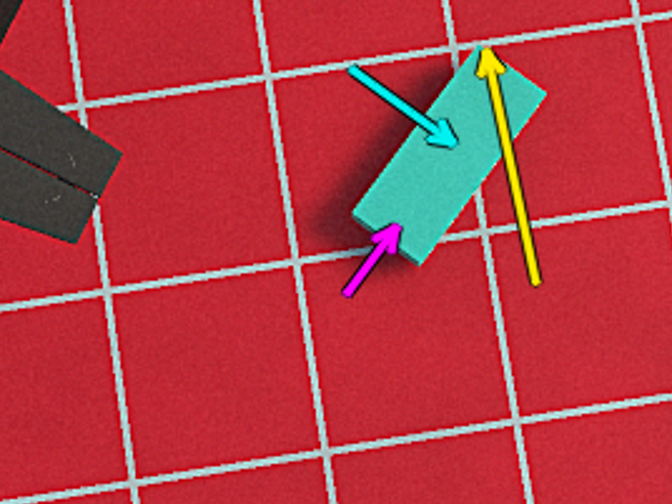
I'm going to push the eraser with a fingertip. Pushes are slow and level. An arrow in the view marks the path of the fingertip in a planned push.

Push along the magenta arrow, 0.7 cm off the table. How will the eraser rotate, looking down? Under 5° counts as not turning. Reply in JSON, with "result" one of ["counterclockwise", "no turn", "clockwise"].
{"result": "no turn"}

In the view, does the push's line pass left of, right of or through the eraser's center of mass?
Through it

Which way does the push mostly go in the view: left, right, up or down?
up

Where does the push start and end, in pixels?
From [347, 293] to [395, 228]
